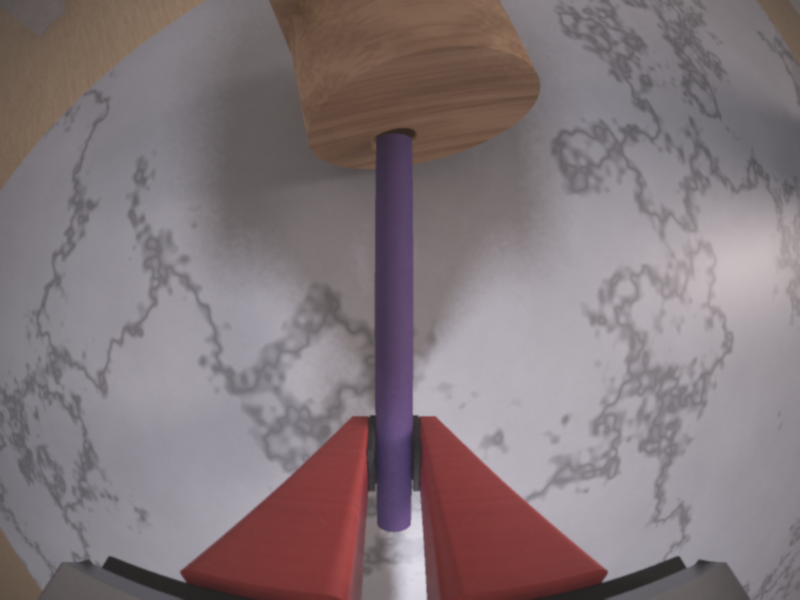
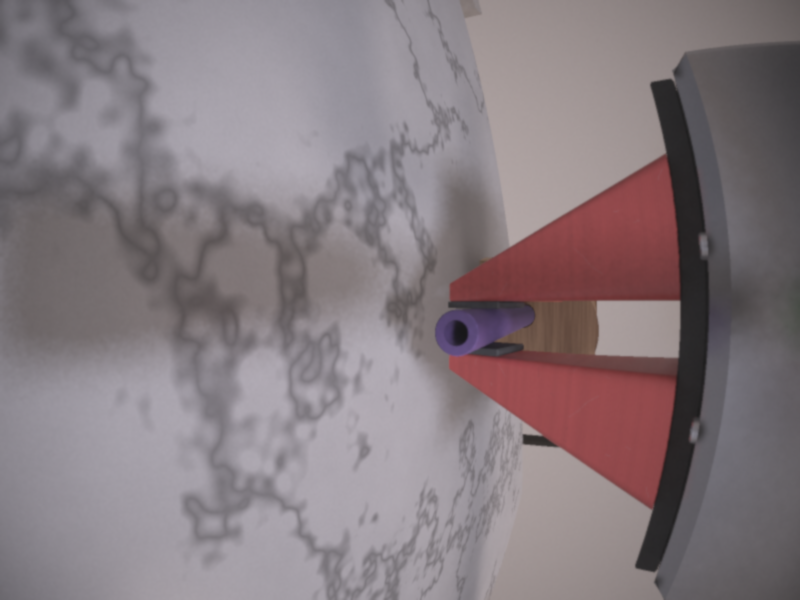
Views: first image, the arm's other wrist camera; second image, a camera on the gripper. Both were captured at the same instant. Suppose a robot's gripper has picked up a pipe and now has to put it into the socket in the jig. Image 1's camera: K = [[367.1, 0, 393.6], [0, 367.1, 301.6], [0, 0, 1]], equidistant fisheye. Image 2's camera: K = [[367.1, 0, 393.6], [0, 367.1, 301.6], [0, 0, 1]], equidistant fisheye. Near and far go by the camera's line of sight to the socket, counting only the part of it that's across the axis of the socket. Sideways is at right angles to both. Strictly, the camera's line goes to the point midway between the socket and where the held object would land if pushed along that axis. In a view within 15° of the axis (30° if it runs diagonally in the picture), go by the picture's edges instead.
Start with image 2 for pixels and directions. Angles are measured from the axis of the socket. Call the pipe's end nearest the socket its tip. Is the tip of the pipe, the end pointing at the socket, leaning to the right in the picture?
Yes

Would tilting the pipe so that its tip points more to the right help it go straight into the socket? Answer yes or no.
no

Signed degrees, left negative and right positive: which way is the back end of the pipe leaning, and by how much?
-6°

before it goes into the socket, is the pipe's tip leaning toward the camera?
no

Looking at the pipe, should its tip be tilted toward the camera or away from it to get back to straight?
toward

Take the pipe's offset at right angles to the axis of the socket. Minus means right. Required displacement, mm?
1.4 mm

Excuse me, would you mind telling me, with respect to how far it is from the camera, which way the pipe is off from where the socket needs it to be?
Too near the camera
